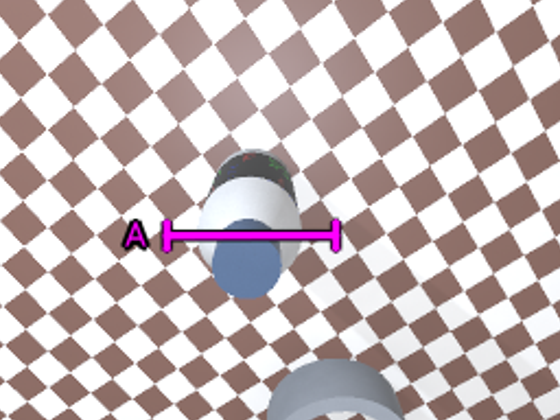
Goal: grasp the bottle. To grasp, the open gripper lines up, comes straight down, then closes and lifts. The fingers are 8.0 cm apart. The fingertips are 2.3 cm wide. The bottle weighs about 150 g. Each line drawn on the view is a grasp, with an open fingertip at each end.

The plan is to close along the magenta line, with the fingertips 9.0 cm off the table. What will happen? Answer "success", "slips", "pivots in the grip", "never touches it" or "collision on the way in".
success
